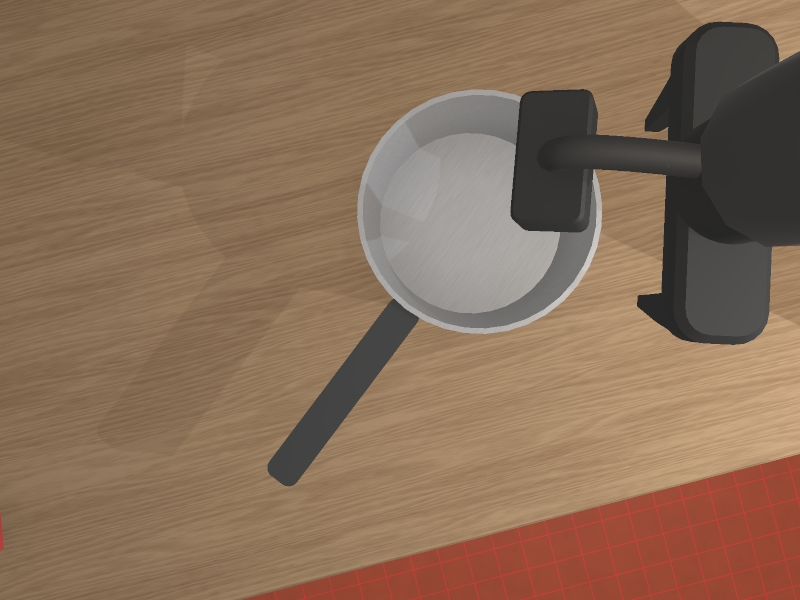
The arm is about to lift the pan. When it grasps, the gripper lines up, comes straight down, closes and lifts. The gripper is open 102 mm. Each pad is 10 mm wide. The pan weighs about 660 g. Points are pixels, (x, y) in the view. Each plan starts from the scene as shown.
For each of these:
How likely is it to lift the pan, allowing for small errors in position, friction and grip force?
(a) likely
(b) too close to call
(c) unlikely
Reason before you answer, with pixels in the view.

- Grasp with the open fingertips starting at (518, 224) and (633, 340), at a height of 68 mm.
Way in: clear.
Between the pads: nothing. They close 5 mm short of it.
Answer: c

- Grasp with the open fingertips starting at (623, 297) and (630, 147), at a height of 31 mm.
Way in: clear.
Between the pads: nothing. They close 21 mm to the side of it.
Answer: c
